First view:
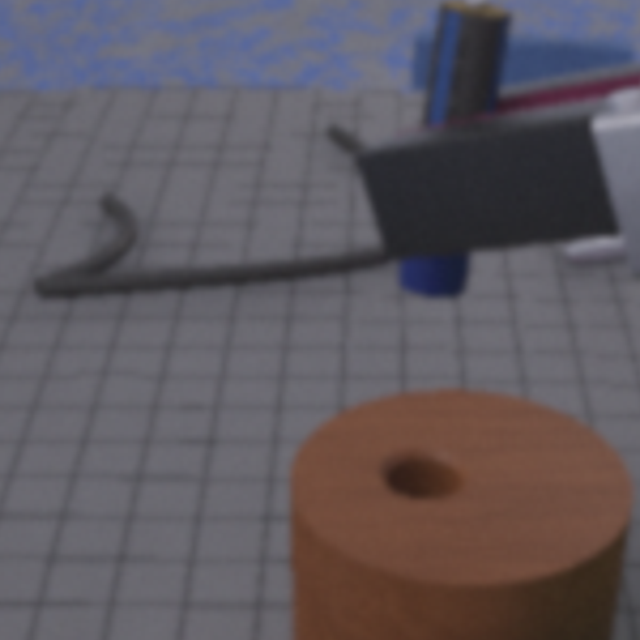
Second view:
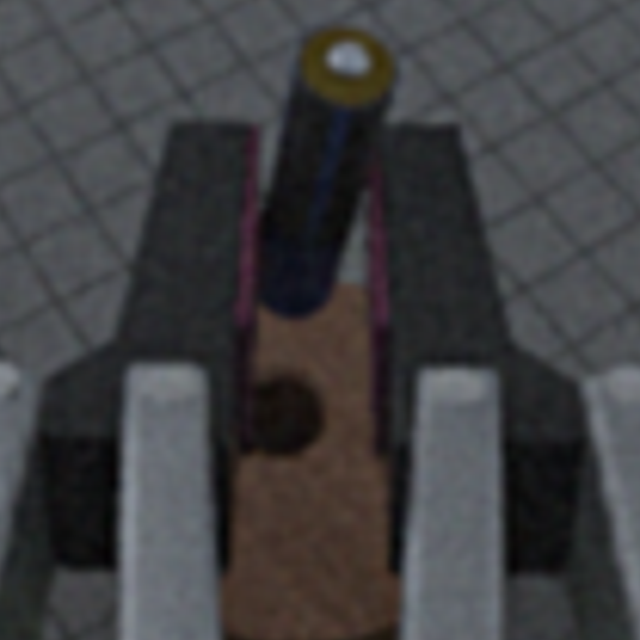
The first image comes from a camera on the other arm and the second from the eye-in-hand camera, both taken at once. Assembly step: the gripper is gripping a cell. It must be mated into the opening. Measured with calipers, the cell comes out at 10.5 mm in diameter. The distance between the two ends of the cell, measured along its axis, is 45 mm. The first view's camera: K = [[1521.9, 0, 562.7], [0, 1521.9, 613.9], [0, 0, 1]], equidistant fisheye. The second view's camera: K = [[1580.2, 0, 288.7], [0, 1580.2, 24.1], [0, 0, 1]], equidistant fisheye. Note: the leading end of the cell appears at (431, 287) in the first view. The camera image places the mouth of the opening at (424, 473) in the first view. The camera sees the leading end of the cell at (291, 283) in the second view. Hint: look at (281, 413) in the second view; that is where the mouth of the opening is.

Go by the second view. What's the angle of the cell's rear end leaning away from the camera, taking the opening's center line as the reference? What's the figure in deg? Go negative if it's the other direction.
-1.6

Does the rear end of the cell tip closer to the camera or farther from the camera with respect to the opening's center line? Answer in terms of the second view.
closer

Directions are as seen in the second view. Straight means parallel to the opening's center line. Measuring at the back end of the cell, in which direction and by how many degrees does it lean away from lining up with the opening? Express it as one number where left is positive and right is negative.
-7.6°

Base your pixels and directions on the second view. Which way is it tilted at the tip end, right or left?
left

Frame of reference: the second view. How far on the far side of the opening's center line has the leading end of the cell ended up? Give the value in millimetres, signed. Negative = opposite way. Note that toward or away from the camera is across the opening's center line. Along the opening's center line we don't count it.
1.2

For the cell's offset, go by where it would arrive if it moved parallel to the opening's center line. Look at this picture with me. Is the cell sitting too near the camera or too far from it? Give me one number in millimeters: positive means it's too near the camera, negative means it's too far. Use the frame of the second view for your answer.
-1.2 mm

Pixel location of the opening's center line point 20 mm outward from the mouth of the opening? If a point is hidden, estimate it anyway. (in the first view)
(429, 367)

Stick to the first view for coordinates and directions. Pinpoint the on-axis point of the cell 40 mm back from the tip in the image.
(472, 33)

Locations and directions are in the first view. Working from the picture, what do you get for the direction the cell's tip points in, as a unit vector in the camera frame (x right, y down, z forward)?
[-0.17, 0.83, 0.54]

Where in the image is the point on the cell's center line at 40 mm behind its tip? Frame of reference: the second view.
(341, 88)

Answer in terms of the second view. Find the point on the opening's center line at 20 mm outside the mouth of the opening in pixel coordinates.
(279, 344)

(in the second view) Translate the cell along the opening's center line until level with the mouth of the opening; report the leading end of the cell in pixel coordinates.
(292, 405)

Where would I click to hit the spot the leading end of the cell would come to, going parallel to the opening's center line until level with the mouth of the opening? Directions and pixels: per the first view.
(422, 466)

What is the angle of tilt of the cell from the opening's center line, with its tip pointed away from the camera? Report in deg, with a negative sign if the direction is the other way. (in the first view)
-5.9
